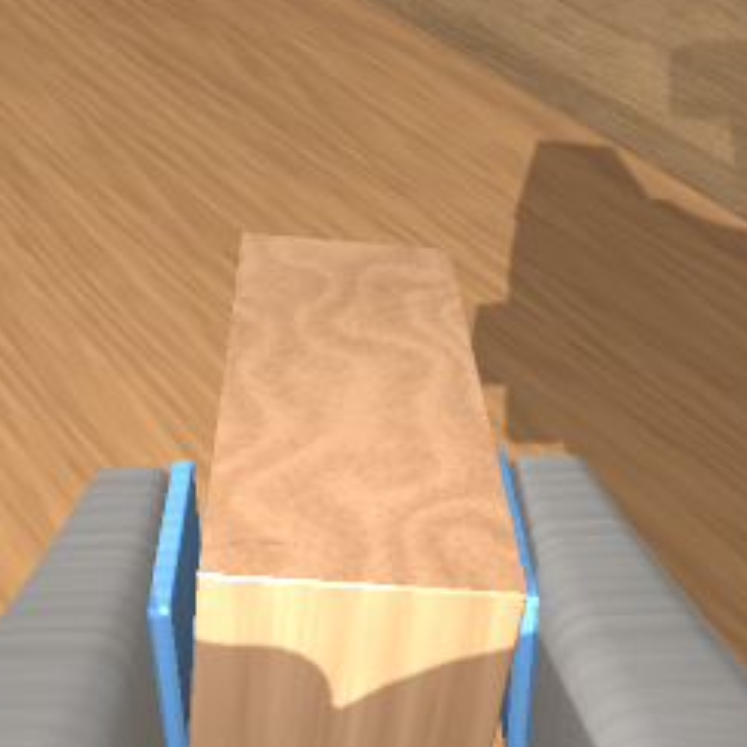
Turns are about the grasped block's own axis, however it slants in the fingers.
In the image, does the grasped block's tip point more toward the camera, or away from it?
Away
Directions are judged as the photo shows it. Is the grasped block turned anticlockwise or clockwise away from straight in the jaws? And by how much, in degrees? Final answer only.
Clockwise, 7.0°
